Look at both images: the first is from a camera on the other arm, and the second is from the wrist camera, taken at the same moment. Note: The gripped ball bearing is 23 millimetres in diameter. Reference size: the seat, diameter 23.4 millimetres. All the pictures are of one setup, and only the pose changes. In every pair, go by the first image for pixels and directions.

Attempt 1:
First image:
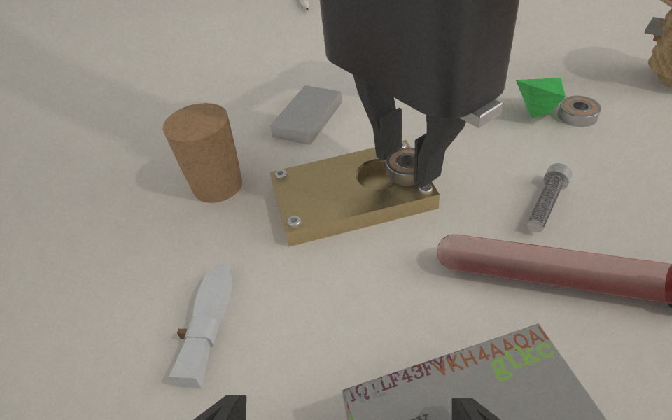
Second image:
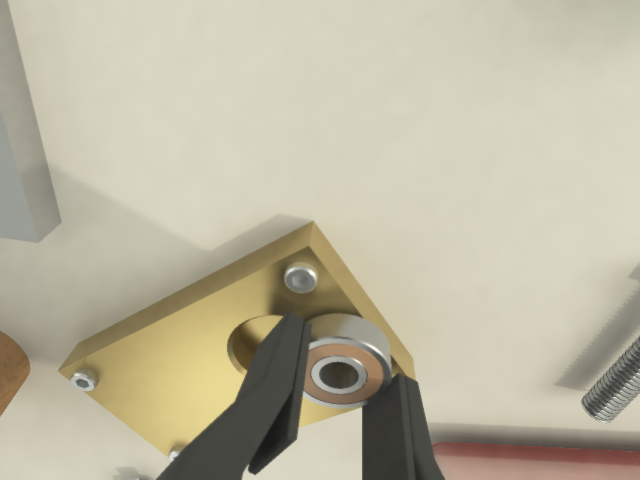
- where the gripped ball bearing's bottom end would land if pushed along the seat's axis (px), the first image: [407, 172]
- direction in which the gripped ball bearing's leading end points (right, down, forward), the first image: [0.09, 0.71, 0.70]

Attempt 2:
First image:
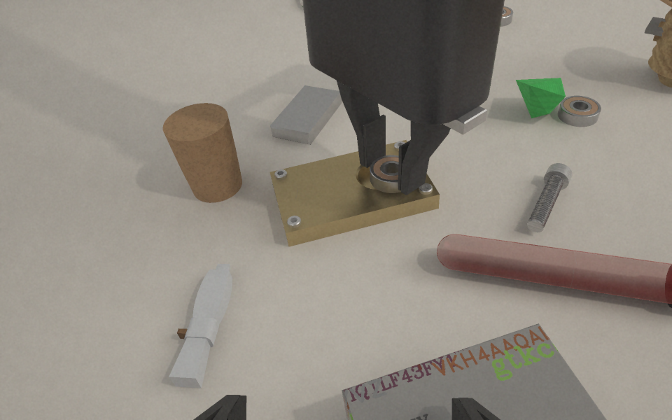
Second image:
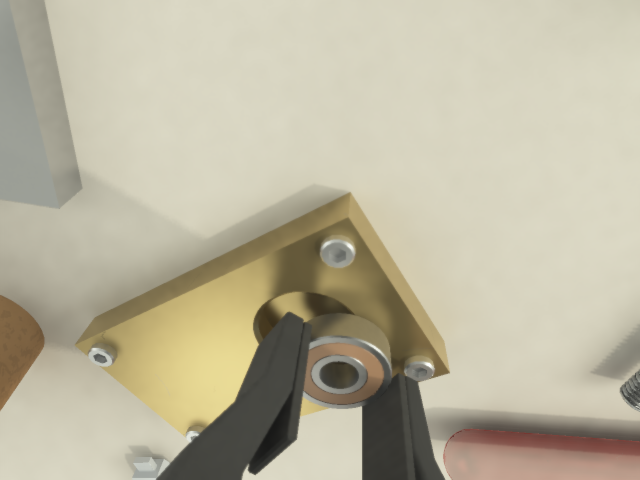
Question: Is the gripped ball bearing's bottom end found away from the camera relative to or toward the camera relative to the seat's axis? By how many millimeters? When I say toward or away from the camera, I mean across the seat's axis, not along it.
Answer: toward, 5.7 mm
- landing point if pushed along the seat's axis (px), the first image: [391, 180]
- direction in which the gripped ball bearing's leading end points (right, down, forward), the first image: [0.05, 0.73, 0.68]

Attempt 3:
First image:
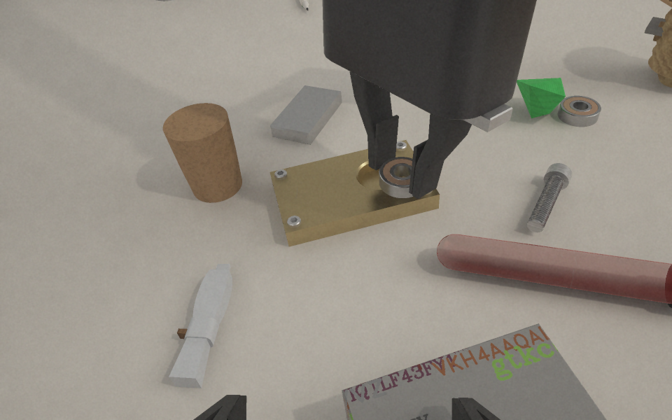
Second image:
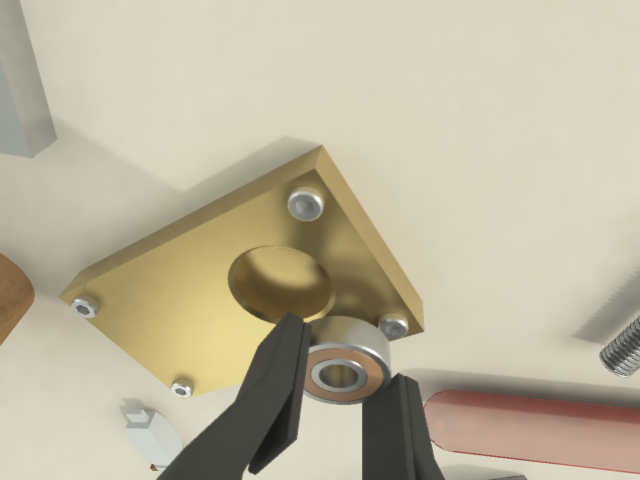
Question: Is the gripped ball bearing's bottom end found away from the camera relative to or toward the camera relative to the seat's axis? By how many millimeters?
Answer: toward, 14.5 mm
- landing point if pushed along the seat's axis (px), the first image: [401, 191]
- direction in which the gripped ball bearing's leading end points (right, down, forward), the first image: [0.04, 0.69, 0.73]
